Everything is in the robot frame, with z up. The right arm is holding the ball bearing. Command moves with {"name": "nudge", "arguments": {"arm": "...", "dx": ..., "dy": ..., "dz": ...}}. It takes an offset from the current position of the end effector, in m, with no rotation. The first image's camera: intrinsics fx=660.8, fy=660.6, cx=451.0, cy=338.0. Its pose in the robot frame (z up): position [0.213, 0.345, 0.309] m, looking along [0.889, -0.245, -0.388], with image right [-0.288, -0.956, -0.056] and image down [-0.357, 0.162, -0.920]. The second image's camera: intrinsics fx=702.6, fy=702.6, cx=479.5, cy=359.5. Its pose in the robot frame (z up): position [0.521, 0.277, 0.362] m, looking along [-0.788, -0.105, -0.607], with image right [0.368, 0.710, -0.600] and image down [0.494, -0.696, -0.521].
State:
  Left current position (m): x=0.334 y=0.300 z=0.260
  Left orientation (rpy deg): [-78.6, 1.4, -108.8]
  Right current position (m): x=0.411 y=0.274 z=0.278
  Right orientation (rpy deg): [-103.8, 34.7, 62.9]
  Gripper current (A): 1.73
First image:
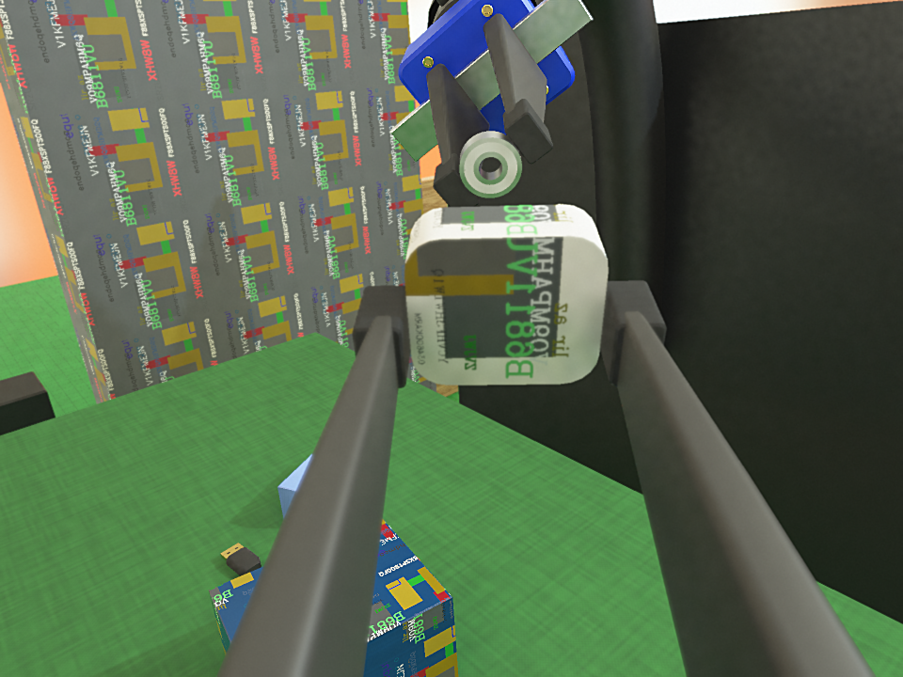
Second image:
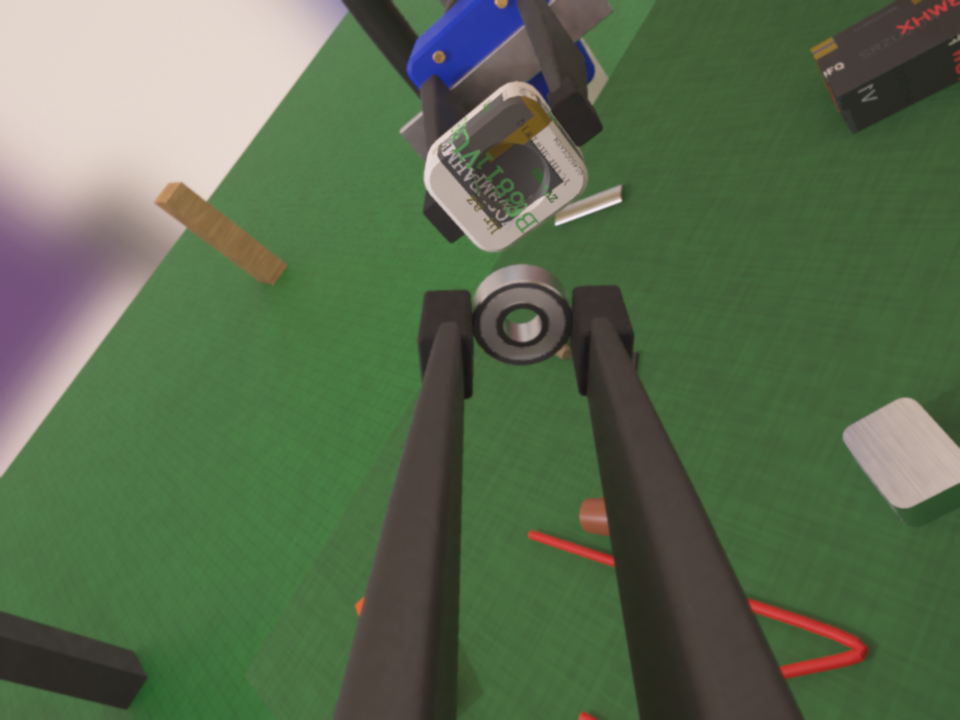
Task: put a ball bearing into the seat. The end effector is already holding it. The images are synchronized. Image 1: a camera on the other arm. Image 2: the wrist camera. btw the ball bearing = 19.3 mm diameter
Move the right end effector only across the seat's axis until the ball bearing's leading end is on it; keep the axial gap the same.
{"name": "nudge", "arguments": {"arm": "right", "dx": 0.000, "dy": 0.000, "dz": 0.000}}

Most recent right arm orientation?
[-103.8, 34.7, 62.9]

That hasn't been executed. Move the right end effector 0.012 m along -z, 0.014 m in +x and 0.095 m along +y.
{"name": "nudge", "arguments": {"arm": "right", "dx": 0.014, "dy": 0.095, "dz": -0.012}}
